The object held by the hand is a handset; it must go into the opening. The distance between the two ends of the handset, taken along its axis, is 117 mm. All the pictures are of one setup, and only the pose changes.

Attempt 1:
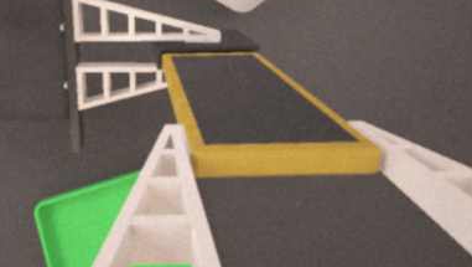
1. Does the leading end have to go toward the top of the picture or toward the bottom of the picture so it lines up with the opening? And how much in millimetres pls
0.0 mm
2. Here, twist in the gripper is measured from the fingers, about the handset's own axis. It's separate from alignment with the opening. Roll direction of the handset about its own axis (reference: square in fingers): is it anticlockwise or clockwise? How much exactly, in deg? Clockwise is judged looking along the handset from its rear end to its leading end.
0°
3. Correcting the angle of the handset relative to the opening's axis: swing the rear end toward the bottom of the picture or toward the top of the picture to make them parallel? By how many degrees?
0°
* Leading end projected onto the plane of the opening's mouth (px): (207, 57)

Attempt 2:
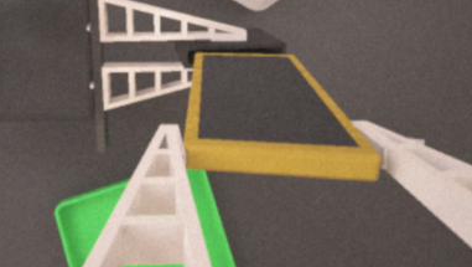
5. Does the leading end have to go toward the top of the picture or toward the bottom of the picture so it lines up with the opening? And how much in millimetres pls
0.8 mm up
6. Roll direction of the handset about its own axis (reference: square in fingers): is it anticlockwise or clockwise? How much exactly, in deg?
0°
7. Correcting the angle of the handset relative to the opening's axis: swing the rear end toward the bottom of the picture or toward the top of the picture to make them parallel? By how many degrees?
0°
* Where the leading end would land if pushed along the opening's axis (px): (240, 57)

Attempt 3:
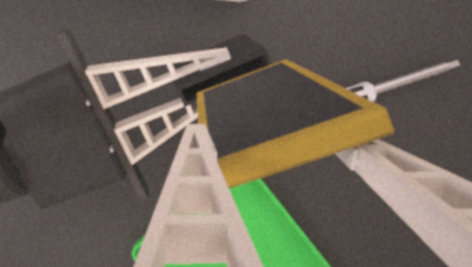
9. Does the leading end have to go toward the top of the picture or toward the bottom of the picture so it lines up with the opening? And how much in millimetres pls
2.1 mm down
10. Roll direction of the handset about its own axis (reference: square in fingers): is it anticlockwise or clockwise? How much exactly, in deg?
22° anticlockwise
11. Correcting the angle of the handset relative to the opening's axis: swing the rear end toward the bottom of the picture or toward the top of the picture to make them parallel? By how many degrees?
8° down
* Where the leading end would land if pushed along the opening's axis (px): (236, 75)

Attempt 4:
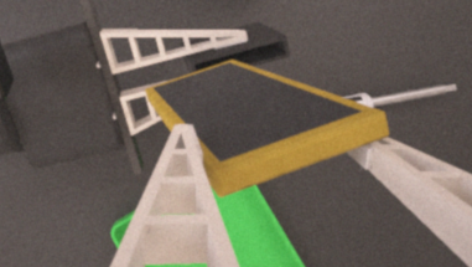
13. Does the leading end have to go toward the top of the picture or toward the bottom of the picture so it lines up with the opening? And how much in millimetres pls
8.0 mm up
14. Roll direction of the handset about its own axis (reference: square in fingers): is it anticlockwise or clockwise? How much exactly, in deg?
16° anticlockwise
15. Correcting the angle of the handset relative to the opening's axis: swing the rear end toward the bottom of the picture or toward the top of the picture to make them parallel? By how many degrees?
7° down
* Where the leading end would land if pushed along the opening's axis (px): (187, 73)
